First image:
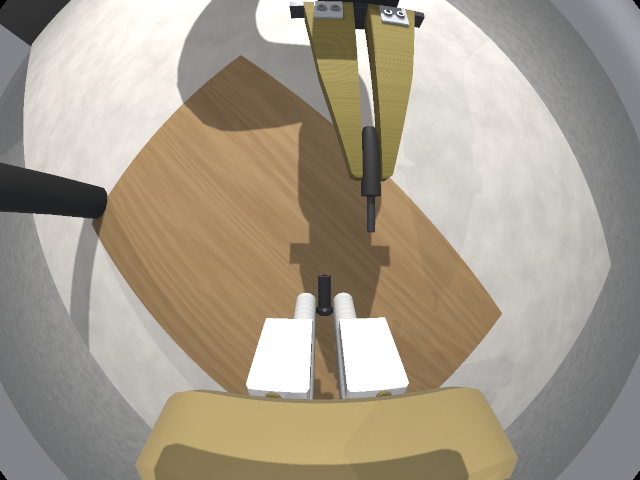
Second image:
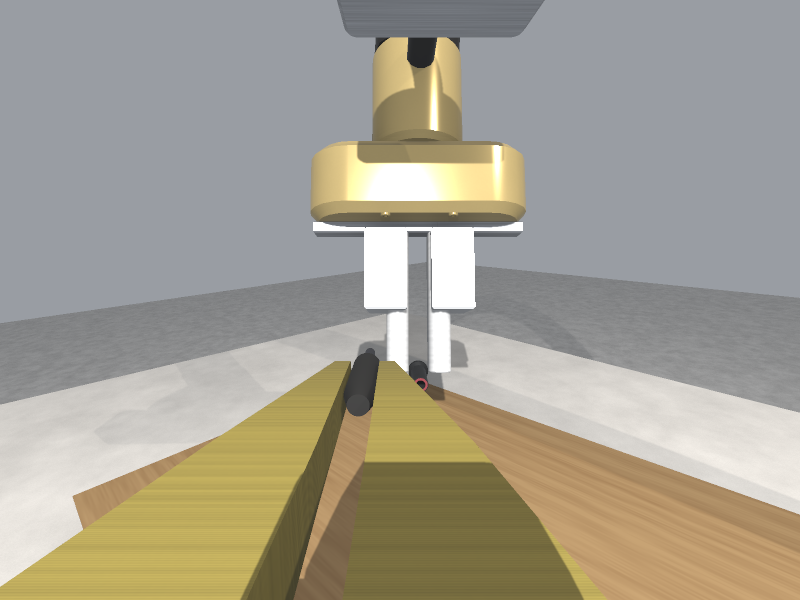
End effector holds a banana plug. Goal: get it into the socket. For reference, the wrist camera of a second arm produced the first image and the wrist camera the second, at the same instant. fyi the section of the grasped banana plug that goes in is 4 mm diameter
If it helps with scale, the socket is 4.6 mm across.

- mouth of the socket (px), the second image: (420, 384)
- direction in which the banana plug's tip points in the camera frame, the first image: [0.00, 1.00, 0.06]
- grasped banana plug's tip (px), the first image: (371, 232)
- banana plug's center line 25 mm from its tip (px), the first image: (370, 181)

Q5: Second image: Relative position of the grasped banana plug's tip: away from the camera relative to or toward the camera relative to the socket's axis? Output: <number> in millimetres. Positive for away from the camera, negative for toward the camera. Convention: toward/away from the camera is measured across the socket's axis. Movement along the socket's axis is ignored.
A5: -24

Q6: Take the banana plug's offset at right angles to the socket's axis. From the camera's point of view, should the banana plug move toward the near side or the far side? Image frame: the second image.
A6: Toward the far side.
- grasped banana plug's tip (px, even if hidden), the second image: (370, 352)
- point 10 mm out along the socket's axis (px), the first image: (324, 258)

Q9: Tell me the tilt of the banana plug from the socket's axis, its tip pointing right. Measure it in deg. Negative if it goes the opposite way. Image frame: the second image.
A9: 0

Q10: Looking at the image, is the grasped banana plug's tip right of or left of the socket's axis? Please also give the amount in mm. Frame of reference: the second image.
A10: 22 mm left

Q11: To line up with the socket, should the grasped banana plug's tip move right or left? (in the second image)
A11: right
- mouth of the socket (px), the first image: (324, 275)
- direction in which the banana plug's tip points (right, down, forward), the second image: [0.00, -0.15, 0.99]
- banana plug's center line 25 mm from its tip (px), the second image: (365, 372)
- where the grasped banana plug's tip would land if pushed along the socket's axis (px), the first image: (369, 284)
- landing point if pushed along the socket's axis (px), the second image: (373, 337)
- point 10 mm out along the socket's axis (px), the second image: (422, 392)
